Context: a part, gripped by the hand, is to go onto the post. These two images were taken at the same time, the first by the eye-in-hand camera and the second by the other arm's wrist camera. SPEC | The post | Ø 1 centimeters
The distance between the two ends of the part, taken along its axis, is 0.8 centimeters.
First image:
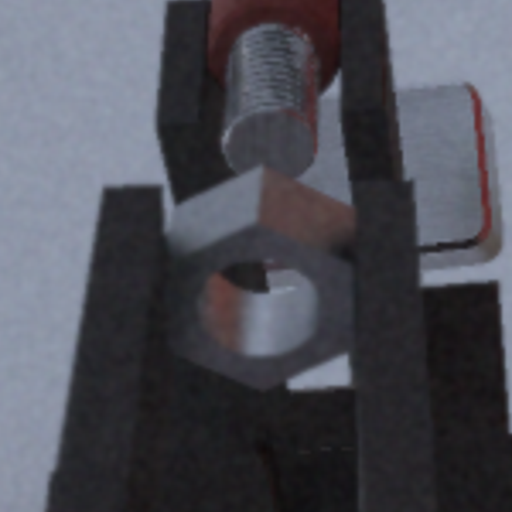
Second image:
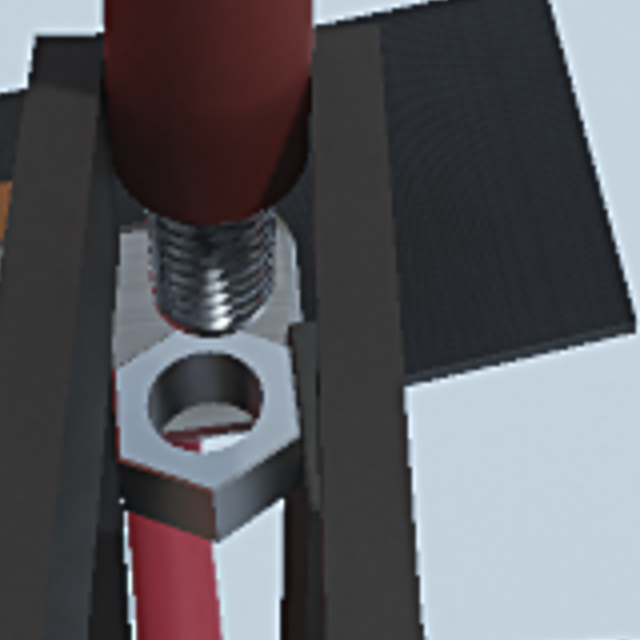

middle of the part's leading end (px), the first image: (266, 248)
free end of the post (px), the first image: (270, 147)
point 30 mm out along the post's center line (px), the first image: (262, 336)
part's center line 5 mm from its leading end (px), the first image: (262, 283)
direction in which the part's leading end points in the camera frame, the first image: [-0.06, -0.51, 0.86]
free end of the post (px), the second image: (213, 288)
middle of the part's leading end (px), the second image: (205, 400)
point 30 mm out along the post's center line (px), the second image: (216, 491)
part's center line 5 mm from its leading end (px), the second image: (208, 431)
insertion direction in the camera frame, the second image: [0.09, -0.74, -0.67]
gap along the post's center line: 26 mm
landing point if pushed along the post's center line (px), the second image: (201, 221)
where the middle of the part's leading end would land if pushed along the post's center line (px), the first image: (272, 92)
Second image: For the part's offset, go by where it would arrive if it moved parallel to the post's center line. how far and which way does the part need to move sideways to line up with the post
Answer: 1 mm right
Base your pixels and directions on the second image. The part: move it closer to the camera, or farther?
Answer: Closer
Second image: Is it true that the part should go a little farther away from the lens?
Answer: No
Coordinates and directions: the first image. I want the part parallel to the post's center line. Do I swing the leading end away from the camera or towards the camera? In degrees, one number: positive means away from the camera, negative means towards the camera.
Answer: 0.4
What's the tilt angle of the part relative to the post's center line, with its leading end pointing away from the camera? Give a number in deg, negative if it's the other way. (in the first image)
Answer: -0.4
